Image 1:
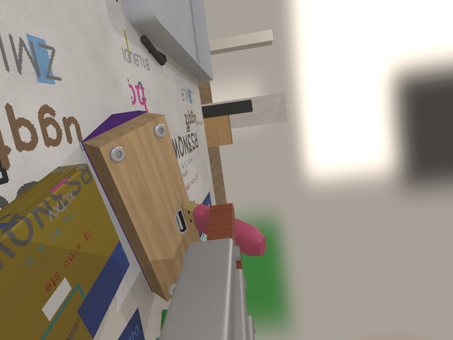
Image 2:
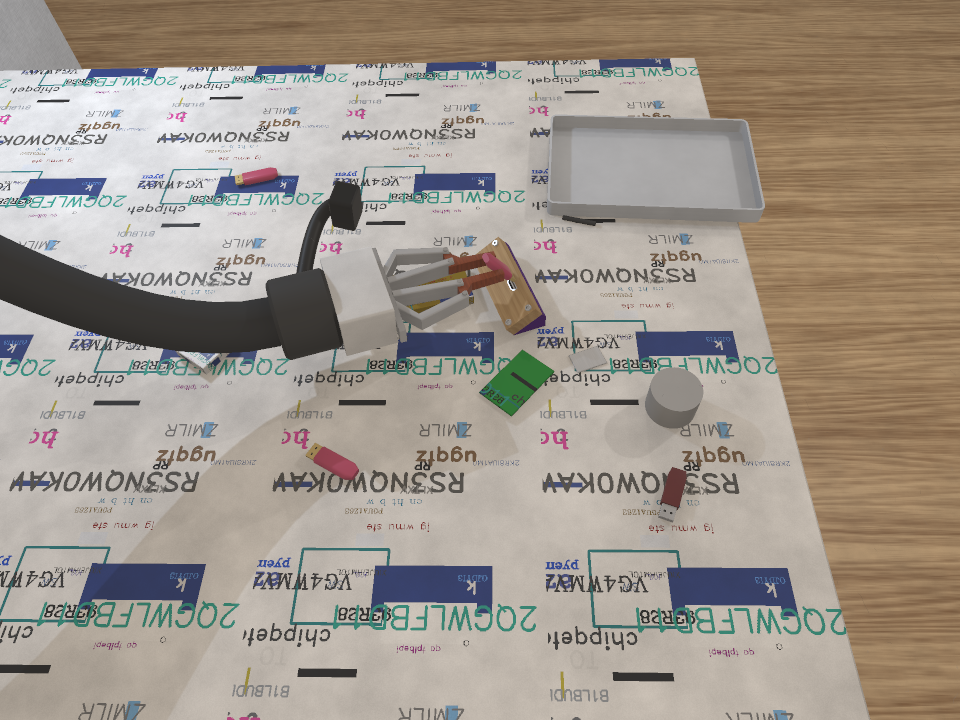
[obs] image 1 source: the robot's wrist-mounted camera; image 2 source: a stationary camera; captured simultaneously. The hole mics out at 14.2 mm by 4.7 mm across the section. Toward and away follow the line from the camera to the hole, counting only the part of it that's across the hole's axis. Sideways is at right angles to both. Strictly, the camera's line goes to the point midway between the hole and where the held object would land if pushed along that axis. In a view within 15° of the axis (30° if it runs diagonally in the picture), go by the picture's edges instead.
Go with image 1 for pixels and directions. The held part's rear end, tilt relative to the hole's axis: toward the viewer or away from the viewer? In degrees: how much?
Away, 3.1°
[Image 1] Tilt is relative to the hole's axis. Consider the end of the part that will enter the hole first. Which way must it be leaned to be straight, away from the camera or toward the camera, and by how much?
Away from the camera, 3.1°
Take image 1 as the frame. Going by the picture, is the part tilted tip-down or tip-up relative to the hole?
tip-up
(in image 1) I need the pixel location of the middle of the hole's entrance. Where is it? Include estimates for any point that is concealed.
[180, 222]
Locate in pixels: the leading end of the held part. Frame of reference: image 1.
[187, 211]
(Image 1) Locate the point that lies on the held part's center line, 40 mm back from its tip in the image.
[248, 239]
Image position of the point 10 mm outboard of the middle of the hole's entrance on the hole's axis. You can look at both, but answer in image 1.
[193, 227]
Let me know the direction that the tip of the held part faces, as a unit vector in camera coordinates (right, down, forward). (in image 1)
[-0.80, -0.25, 0.54]
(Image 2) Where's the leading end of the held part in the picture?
[511, 276]
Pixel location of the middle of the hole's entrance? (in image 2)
[511, 284]
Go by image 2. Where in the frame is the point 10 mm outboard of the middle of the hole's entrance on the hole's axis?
[506, 280]
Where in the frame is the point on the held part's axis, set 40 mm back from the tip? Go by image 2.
[490, 261]
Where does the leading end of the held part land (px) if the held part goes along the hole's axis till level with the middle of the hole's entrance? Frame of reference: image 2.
[512, 277]
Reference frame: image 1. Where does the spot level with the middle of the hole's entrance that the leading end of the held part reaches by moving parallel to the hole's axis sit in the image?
[183, 209]
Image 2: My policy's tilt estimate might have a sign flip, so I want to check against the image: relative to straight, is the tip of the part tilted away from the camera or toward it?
The tip is tilted away from the camera.
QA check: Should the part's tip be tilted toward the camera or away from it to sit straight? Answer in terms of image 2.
The tip should be tilted 3.6° toward the camera.
